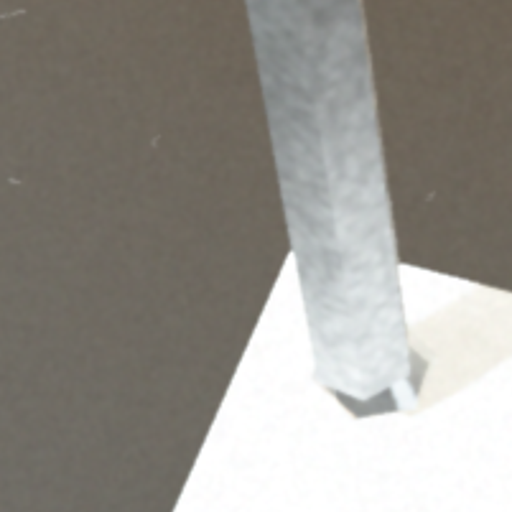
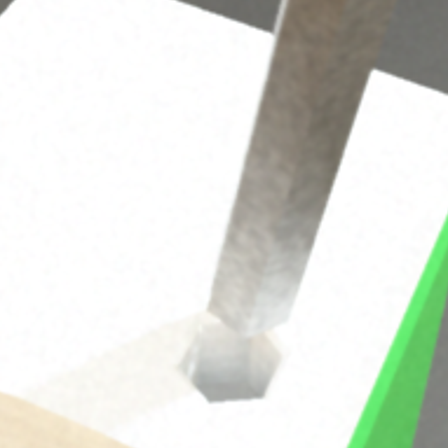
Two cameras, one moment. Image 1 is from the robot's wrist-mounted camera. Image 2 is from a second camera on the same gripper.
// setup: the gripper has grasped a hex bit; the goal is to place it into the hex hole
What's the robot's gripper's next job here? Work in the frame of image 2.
Swing the hex bit's top 6.2 deg left and 2.4 deg to the far side, pivoting on its tip. Twist it 18.4 deg clockwise, as seen from its top. Move the hex bit 1 mm left and 3 mm to the near side. Then push it straight in.
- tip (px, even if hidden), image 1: (363, 360)
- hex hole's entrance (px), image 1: (374, 367)
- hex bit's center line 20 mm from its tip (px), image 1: (332, 168)
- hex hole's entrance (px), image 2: (231, 356)
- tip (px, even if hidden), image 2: (249, 299)
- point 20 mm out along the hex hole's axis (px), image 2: (245, 205)
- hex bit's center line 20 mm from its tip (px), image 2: (292, 153)
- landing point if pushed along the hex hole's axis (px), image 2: (246, 330)
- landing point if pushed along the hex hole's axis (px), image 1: (363, 396)

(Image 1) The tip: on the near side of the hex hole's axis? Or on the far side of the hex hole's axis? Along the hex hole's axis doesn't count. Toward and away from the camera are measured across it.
near side

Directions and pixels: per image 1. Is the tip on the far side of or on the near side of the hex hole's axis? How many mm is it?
near side, 3 mm
